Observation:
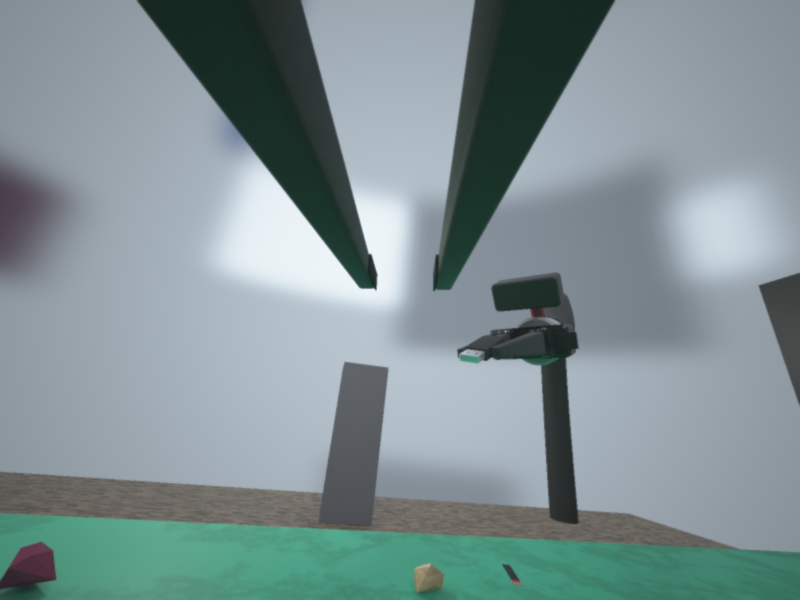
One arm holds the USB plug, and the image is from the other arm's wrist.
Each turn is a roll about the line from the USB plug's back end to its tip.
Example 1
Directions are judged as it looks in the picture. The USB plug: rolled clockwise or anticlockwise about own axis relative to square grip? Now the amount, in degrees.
Clockwise, 10°
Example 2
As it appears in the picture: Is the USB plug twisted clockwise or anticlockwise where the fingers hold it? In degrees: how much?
Clockwise, 10°
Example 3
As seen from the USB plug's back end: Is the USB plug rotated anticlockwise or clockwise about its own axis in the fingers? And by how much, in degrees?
Anticlockwise, 10°
